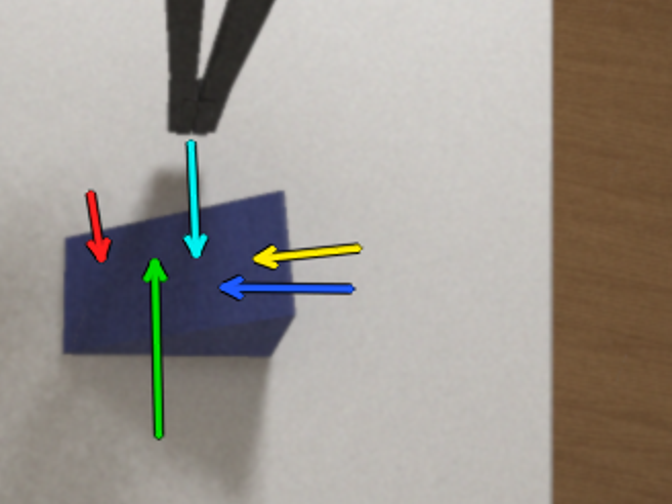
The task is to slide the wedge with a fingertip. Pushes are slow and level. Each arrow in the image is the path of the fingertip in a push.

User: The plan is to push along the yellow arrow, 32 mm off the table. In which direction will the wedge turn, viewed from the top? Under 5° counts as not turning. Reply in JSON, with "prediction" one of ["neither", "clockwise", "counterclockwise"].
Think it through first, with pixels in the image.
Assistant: The push goes from (357, 248) to (257, 258).
In the image, it goes mostly left.
The center of mass is at (199, 282). Projected to the push's height, it's at (205, 263).
The push's line passes through the center of mass.
Pushing left, through the center of mass, slides it with almost no turn.
Answer: {"prediction": "neither"}
